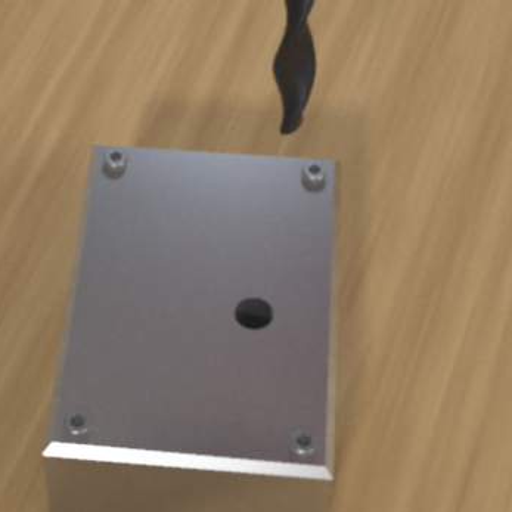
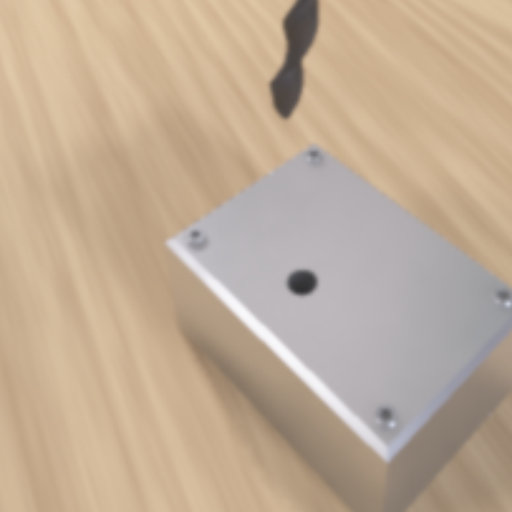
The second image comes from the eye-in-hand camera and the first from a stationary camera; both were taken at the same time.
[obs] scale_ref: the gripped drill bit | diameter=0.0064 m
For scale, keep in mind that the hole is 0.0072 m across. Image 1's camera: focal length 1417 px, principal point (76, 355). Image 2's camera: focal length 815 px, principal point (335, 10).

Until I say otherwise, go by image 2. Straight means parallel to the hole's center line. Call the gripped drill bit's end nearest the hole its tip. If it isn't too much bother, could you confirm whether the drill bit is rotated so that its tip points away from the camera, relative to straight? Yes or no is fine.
Yes
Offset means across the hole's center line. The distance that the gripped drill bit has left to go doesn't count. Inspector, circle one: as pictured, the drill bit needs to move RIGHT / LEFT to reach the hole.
Right
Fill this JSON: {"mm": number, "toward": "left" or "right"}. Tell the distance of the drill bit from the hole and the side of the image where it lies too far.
{"mm": 4, "toward": "left"}
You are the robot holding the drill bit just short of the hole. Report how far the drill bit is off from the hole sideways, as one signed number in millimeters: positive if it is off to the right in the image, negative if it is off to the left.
-4 mm
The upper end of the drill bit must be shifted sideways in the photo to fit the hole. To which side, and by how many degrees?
Left, 10.0°
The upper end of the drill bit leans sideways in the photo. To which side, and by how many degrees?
Right, 10.0°
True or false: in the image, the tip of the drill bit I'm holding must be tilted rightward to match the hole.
True
